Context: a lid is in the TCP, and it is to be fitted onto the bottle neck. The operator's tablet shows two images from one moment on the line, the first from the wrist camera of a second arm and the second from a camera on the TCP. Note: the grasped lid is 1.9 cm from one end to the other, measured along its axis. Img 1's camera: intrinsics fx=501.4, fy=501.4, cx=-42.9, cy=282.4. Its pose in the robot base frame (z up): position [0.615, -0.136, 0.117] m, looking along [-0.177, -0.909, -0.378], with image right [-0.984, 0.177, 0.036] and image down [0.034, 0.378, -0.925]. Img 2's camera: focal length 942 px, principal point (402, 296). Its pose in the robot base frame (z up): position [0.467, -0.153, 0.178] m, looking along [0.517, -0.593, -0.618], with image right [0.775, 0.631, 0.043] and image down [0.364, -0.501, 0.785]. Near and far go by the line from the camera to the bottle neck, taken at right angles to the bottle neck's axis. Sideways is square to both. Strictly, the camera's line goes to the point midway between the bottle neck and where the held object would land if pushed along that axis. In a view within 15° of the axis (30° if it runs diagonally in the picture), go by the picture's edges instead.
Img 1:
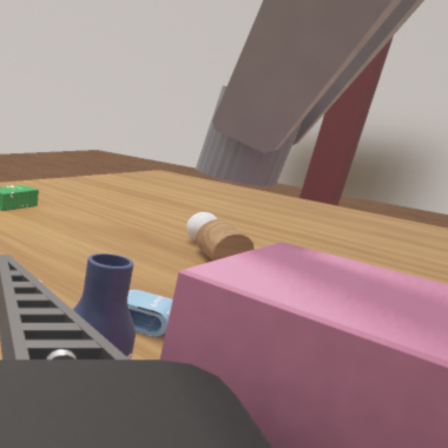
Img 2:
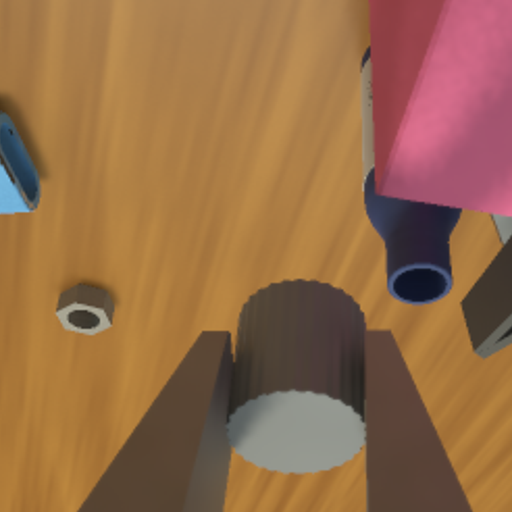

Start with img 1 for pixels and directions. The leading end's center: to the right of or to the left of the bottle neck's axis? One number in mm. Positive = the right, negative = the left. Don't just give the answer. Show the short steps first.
Leading end at (234, 175), bottle neck at (110, 260)
Gap along the axis ≈ 22.3 mm
Pushed straight on, it lands at (213, 262)
Its miss has a component of 101.6 px to the right
Scale that way ≈ 4.18 px/mm
Offset = 101.6 / 4.18 = 24.3 mm
=> +24.3
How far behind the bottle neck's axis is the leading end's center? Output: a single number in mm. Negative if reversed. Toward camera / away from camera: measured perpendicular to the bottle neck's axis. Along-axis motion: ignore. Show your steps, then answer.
Img 1: leading end at (234, 175), bottle neck at (110, 260)
Img 2: leading end at (302, 323), bottle neck at (420, 285)
Let g be the gap along the axis, d the offset away from img 1's camera, and s the offset to the right in img 1
s ≈ 24.3 mm
In img 1 it looks 24.1 mm out along the axis: 0.95 g + 0.31 d - 0.03 s = 24.1
In img 2 it looks -17.1 mm across the axis (right is positive): -0.97 d - 0.23 s = -17.1
Solving: g = 22.3 mm, d = 11.9 mm
=> +11.9
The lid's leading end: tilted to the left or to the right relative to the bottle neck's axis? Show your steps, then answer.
Leading end at (234, 175)
10 mm back along its center line: (250, 133)
If it were straight, that would be at (245, 132)
The difference has a component of 4.9 px to the right
At about 4.82 px/mm, that's 4.9 / 4.82 = 1.0 mm
Its rear end leans asin(1.0 / 10) = 6° that way, so its leading end points to the left
=> Left
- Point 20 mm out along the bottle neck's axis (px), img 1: (123, 182)
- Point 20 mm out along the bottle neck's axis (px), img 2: (426, 381)
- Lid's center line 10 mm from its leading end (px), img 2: (299, 378)
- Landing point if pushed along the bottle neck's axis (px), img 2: (305, 209)
